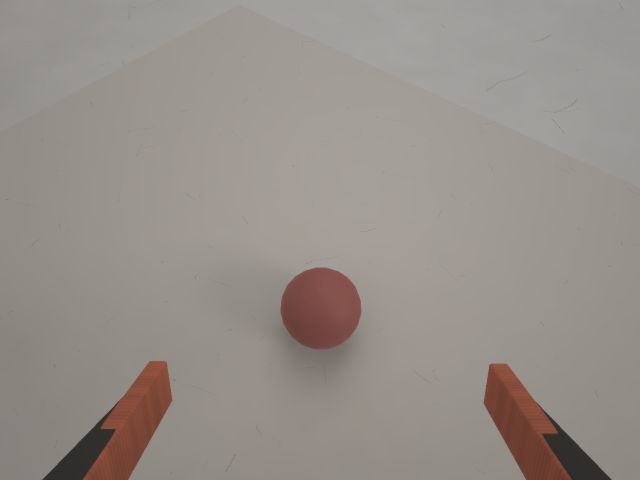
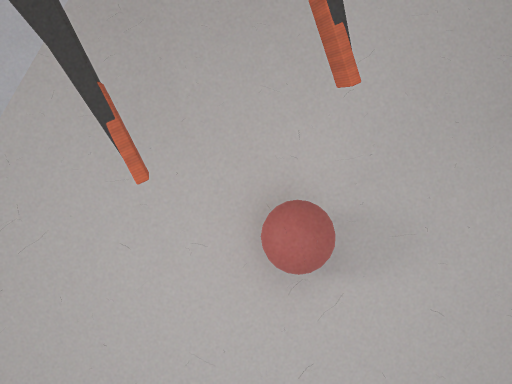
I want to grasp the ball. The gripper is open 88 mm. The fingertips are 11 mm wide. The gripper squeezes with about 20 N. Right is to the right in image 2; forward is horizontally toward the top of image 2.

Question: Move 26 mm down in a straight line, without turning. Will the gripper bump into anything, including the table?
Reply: No
